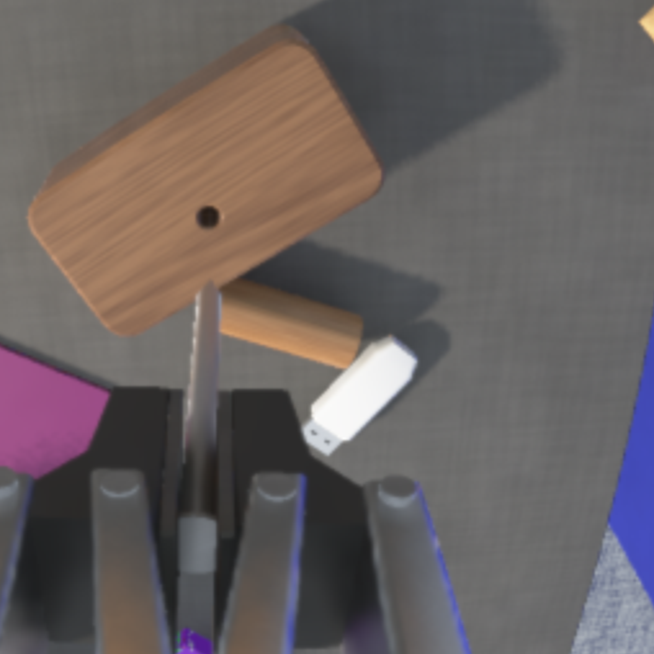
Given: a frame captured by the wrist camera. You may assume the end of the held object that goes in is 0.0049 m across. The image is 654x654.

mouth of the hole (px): (209, 217)
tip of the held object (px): (210, 281)
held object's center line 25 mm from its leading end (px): (206, 343)
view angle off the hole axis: 19°
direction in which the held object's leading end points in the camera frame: [0.04, -0.52, 0.85]
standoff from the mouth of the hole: 45 mm
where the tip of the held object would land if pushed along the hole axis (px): (209, 212)

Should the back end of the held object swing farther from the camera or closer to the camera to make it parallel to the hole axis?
closer

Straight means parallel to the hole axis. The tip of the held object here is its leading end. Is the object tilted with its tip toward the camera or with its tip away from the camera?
It's tilted 4° with its tip toward the camera.

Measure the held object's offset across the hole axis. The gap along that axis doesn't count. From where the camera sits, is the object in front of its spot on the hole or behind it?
in front

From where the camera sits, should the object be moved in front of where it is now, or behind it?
behind
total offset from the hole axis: 2 mm
